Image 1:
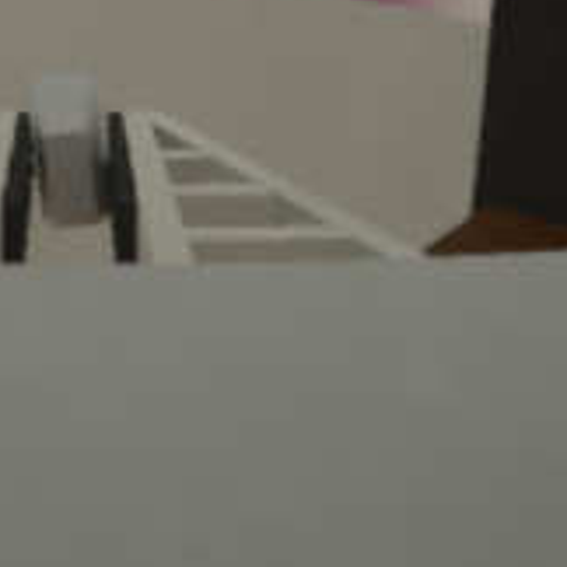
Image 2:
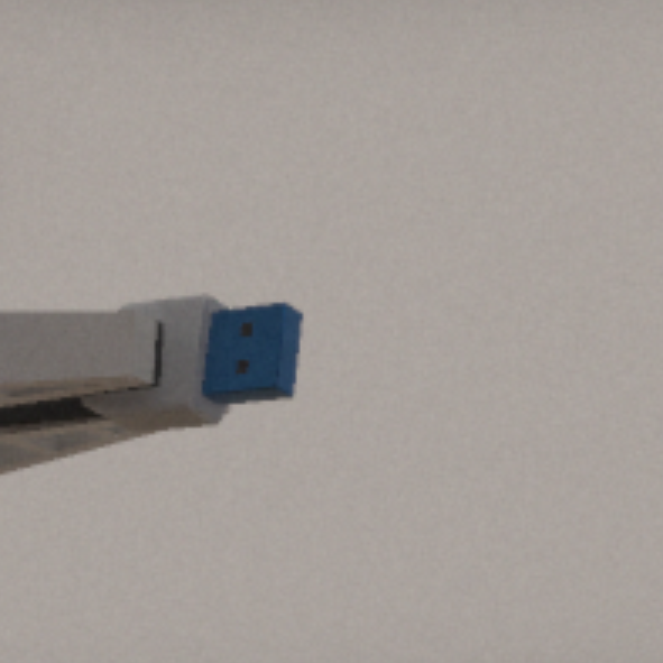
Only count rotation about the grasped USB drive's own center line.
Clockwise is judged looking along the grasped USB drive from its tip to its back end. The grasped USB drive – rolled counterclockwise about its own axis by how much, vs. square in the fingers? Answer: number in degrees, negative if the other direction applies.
-7
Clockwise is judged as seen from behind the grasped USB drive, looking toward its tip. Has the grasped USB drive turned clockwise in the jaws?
No
